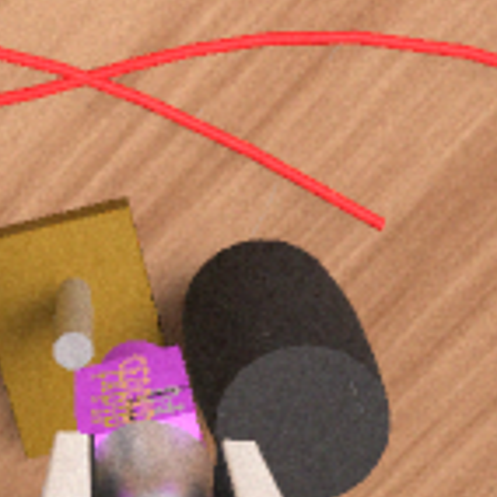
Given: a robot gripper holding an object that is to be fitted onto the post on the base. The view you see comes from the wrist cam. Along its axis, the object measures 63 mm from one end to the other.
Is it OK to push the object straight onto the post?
Not yet. Move the object 12.7 mm to the left and 22.4 mm further from the camera. Then slide it straight on.
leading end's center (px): x=136, y=375
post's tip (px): x=73, y=351
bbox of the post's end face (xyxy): [53, 332, 93, 369]
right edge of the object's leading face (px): x=174, y=374
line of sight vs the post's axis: 24.1°
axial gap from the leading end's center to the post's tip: 62.0 mm
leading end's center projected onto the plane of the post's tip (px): x=123, y=259
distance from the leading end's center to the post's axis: 25.7 mm
